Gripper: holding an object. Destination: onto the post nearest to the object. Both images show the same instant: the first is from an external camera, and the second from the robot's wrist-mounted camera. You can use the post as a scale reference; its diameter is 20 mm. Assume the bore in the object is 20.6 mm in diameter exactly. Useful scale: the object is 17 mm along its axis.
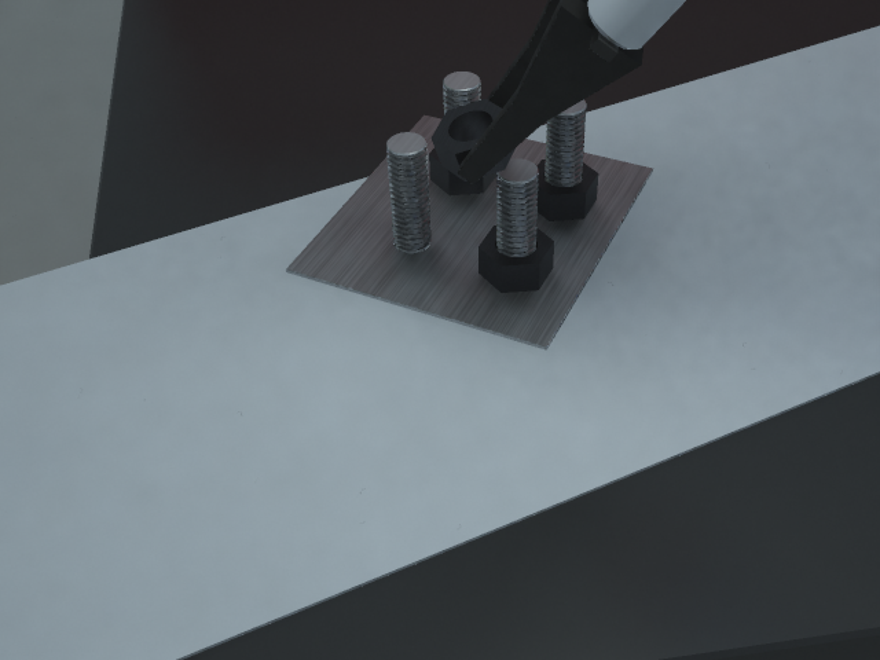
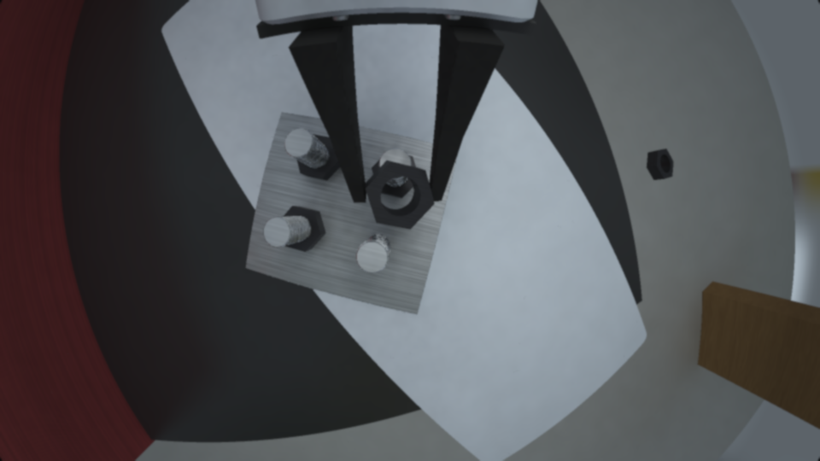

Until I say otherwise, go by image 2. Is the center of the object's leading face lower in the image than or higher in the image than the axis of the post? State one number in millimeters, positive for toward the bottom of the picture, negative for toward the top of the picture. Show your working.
Leading end at (395, 191), post at (395, 163)
Gap along the axis ≈ 7.1 mm
Pushed straight on, it lands at (395, 192)
Its miss has a component of 28.8 px toward the bottom of the picture
Scale that way ≈ 1.67 px/mm
Offset = 28.8 / 1.67 = 17.2 mm
Answer: 17.2
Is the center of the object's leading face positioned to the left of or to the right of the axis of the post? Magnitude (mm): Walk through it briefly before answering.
Leading end at (395, 191), post at (395, 163)
Gap along the axis ≈ 7.1 mm
Pushed straight on, it lands at (395, 192)
Its miss has a component of 0.9 px right
Scale that way ≈ 1.69 px/mm
Offset = 0.9 / 1.69 = 0.5 mm
Answer: 0.5 mm right
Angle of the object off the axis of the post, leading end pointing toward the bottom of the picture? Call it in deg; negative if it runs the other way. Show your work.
Leading end at (395, 191)
10 mm back along its center line: (398, 194)
If it were straight, that would be at (395, 189)
The difference has a component of 4.3 px toward the bottom of the picture
At about 1.87 px/mm, that's 4.3 / 1.87 = 2.3 mm
Its back end leans asin(2.3 / 10) = 13° that way, so its leading end points toward the top of the picture
Answer: -13
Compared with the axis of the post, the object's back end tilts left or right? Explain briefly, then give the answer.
Leading end at (395, 191)
10 mm back along its center line: (398, 194)
If it were straight, that would be at (395, 189)
The difference has a component of 2.9 px right
At about 1.88 px/mm, that's 2.9 / 1.88 = 1.5 mm
Its back end leans asin(1.5 / 10) = 9° that way, so its leading end points left
Answer: right
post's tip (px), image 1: (517, 169)
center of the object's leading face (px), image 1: (480, 154)
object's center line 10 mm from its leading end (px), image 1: (474, 137)
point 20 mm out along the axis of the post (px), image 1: (518, 132)
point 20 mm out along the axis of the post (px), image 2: (394, 157)
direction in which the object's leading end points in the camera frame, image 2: [-0.20, -0.28, 0.94]
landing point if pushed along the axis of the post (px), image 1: (480, 167)
